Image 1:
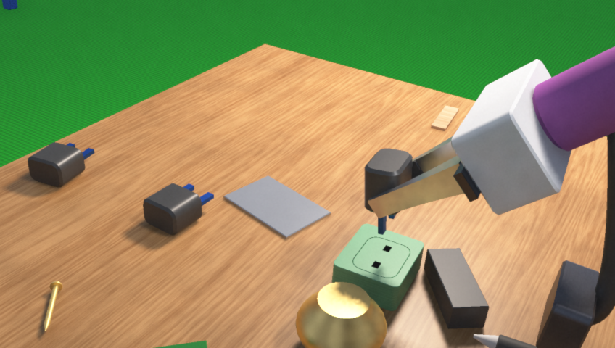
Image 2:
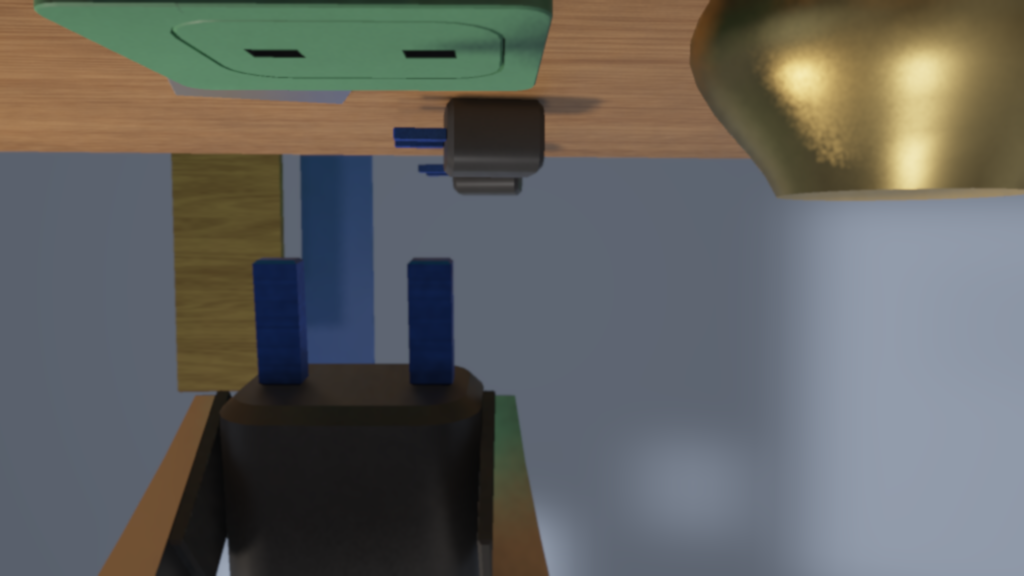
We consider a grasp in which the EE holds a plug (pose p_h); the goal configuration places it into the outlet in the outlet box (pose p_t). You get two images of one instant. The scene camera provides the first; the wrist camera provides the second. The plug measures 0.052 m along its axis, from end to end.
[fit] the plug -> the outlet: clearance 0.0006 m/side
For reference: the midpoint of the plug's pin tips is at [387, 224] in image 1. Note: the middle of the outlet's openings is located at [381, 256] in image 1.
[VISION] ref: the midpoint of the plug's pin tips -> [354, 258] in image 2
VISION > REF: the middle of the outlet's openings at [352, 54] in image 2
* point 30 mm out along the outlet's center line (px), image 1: [386, 223]
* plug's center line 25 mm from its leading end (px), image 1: [387, 194]
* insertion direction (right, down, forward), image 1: [-0.05, 0.85, 0.52]
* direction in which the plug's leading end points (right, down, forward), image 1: [0.04, 0.88, 0.48]
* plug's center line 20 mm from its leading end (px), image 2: [358, 392]
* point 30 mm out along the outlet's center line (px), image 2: [355, 263]
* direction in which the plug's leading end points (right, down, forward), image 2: [0.00, -0.99, -0.17]
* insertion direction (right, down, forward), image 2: [0.00, -1.00, -0.06]
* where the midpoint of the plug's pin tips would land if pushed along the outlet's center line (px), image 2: [351, 53]
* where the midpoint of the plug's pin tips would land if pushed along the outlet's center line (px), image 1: [382, 256]

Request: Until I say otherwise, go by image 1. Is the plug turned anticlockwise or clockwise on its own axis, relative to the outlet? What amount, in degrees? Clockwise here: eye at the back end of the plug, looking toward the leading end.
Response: 1° anticlockwise

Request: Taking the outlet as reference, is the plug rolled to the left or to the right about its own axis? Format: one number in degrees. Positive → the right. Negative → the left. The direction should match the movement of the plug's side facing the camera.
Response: 1

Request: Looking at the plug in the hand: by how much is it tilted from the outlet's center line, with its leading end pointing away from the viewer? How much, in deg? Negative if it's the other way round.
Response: -2

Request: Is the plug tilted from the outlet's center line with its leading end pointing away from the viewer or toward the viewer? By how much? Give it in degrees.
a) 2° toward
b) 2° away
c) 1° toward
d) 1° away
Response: a

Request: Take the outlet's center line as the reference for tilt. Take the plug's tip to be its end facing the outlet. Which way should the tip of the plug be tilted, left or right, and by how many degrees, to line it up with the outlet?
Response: Left, 6 degrees

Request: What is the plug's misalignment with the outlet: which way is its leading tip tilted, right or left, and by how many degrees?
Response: Right, 6 degrees

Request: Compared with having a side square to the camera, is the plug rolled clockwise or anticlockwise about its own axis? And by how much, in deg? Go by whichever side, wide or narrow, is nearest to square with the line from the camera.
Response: 19° clockwise

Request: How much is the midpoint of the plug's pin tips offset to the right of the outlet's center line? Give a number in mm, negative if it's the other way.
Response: 0.6

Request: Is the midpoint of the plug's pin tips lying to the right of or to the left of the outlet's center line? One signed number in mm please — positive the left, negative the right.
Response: -0.6
